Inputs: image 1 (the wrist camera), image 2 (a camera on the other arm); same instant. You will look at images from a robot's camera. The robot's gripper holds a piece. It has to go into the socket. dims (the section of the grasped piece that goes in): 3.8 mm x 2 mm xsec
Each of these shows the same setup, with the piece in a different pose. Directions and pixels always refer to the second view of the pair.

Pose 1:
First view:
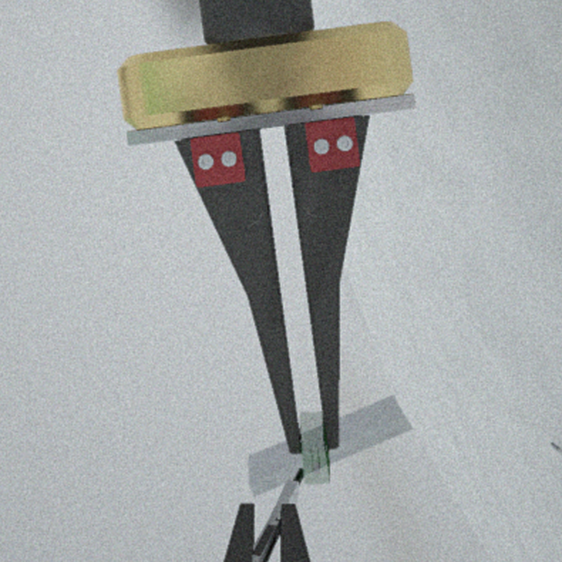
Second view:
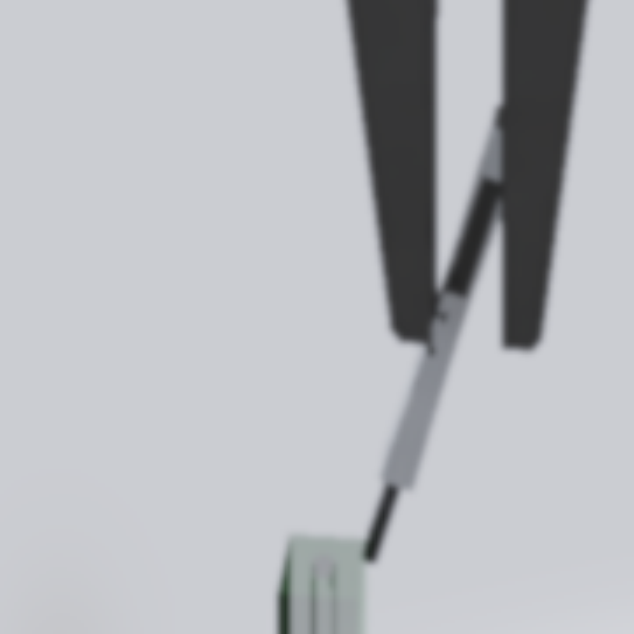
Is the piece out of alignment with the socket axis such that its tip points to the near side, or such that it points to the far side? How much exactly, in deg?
Far side, 11 deg
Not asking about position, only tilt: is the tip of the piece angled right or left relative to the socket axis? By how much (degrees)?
Left, 16 deg
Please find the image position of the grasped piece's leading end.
[370, 552]
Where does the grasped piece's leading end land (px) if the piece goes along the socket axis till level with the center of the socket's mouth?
[370, 564]

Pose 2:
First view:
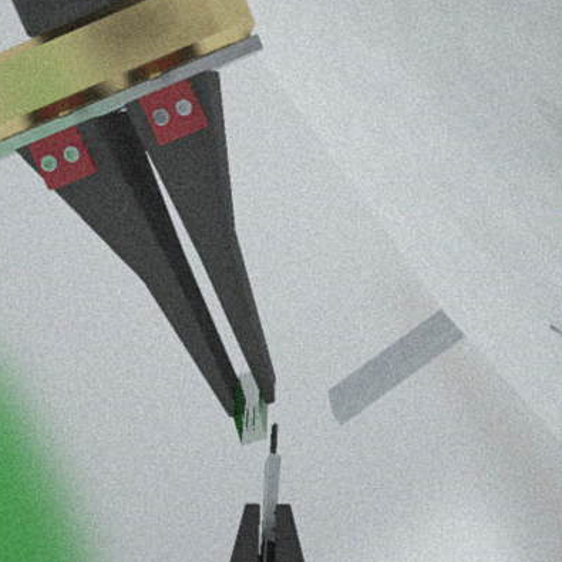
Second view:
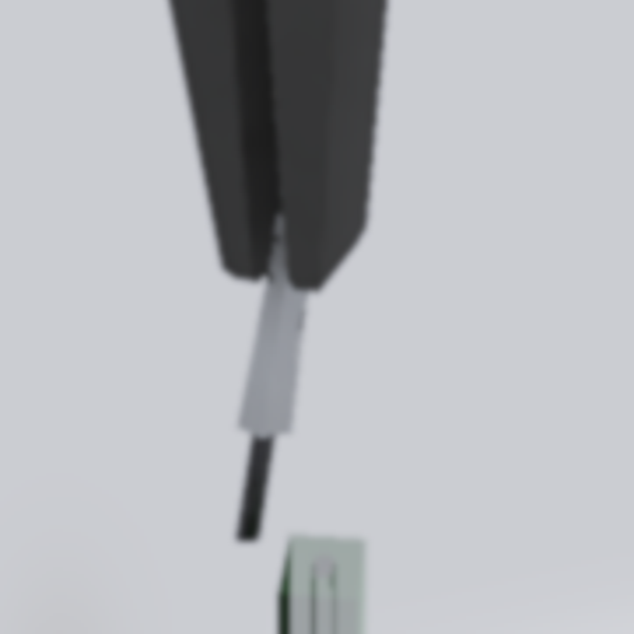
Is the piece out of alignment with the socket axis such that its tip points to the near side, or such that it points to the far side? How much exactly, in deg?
Near side, 16 deg
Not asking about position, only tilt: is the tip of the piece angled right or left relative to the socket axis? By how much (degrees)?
Left, 10 deg
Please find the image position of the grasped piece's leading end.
[247, 539]
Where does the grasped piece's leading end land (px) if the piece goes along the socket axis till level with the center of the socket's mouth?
[247, 558]

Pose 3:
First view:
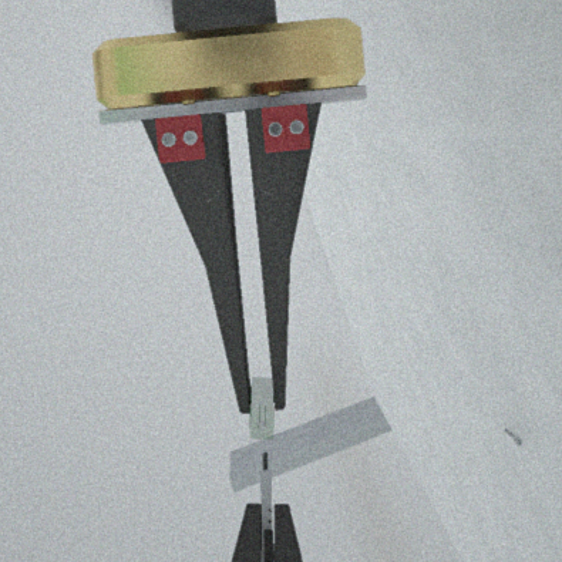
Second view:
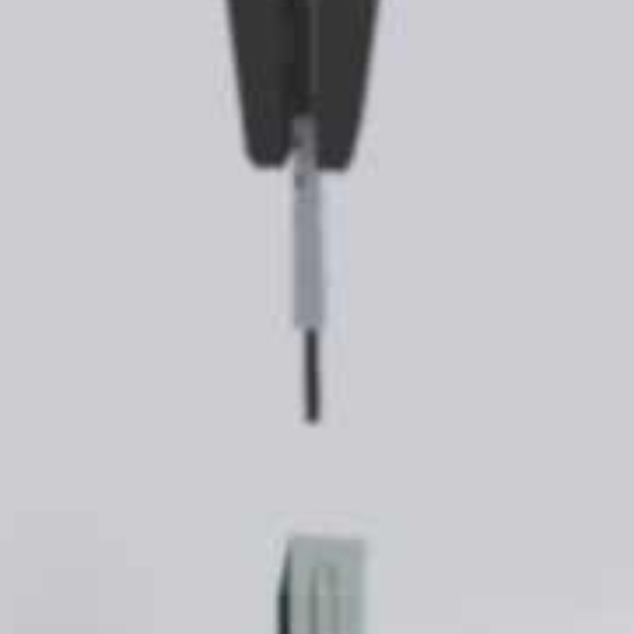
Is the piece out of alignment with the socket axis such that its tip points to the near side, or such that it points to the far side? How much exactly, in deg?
0 deg
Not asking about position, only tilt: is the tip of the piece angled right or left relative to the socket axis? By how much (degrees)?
Right, 1 deg
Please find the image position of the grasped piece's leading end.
[313, 416]
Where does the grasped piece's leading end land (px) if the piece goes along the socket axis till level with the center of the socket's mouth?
[313, 552]

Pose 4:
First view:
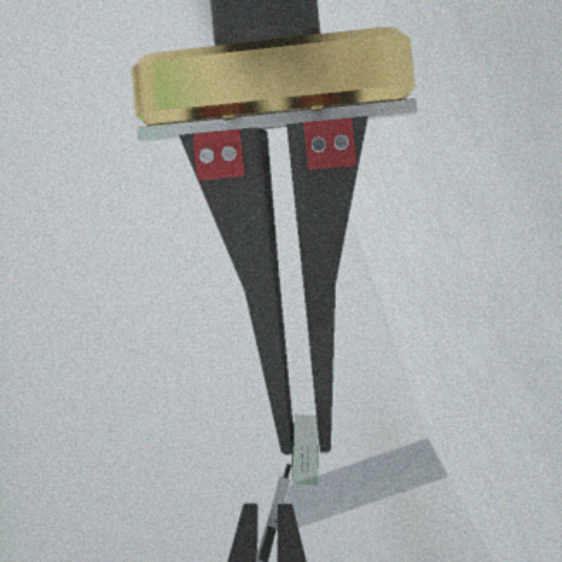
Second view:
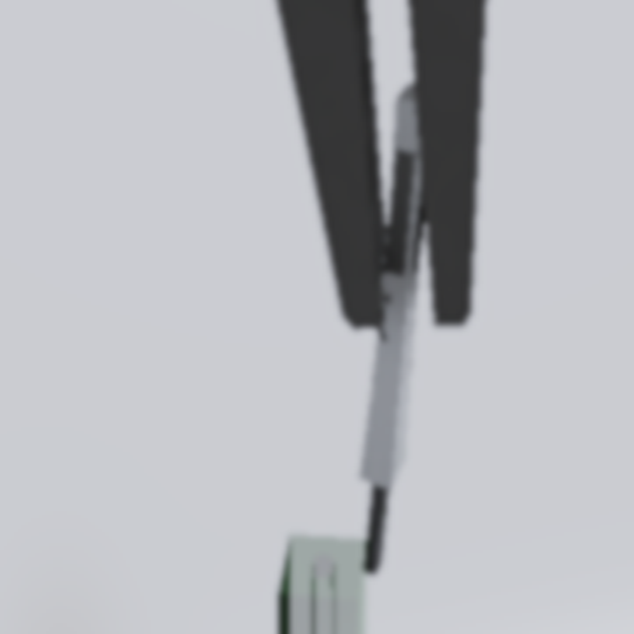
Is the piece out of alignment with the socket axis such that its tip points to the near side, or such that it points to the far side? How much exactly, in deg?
Far side, 4 deg
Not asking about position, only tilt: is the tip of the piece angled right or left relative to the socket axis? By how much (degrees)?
Left, 5 deg
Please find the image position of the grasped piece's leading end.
[373, 565]
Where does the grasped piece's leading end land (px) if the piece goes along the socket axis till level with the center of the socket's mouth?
[373, 567]
